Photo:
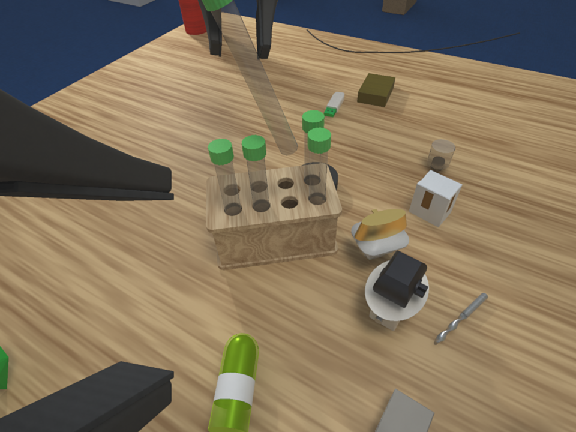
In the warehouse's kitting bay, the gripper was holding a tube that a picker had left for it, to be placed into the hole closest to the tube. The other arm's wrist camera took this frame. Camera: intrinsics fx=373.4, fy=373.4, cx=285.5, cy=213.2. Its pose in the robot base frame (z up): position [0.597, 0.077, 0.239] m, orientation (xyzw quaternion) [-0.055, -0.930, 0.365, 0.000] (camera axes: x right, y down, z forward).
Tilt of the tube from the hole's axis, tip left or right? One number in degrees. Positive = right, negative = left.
+18.4
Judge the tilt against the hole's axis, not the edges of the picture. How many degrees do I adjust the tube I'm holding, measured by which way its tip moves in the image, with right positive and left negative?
-18.4°
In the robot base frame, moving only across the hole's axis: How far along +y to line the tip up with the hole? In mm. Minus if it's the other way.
+0.2
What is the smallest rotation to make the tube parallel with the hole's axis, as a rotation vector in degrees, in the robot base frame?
[-1, -18, 0]
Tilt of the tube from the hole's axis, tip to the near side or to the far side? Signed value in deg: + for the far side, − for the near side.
+0.9
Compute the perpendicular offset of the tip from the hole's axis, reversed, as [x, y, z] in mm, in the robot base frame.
[1.7, 0.2, 0.0]
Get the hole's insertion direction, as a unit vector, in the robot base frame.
[0.00, 0.00, -1.00]
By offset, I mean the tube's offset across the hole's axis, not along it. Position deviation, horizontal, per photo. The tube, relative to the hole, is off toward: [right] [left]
Right
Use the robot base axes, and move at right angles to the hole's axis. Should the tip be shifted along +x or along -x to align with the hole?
+x
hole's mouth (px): (289, 201)
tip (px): (289, 149)
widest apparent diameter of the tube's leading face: 17 px
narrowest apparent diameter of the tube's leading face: 10 px
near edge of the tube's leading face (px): (289, 155)
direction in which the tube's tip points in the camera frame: [0.35, 0.62, 0.70]
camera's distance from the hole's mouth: 28.3 cm
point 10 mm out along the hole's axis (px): (289, 192)
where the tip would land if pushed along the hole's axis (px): (291, 201)
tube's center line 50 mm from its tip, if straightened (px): (286, 78)
